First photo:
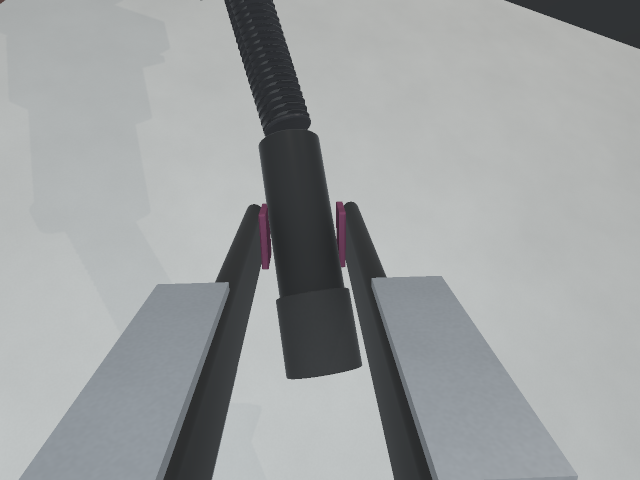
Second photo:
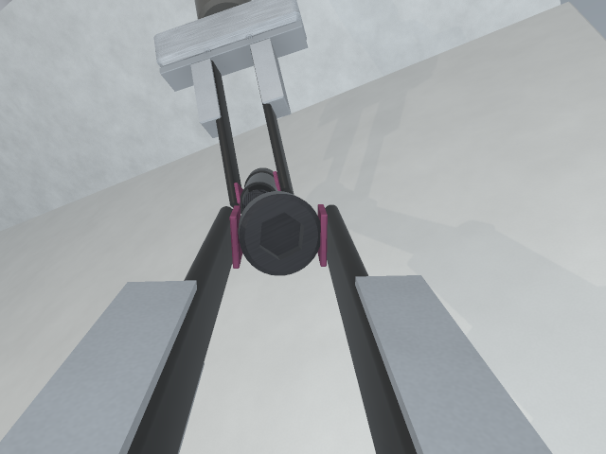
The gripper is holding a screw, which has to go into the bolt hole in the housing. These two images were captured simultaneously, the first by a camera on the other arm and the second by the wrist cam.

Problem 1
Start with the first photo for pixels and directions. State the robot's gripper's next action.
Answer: Tilt the screw's tail end 8° to the right, pivoting on its leading end. Move the screw 0.6 mm to the left and 1.3 mm toward the viewer. Then guide it straight in.
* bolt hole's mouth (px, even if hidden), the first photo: (288, 142)
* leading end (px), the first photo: (288, 129)
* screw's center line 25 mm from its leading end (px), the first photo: (271, 74)
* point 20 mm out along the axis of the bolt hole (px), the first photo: (281, 96)
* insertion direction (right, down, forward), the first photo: [0.16, 0.97, -0.20]
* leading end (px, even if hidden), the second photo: (258, 205)
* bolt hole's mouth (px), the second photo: (259, 201)
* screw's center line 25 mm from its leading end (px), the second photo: (262, 210)
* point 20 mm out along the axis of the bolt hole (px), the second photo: (258, 207)
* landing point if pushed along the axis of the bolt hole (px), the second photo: (259, 203)
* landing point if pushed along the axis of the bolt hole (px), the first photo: (290, 144)
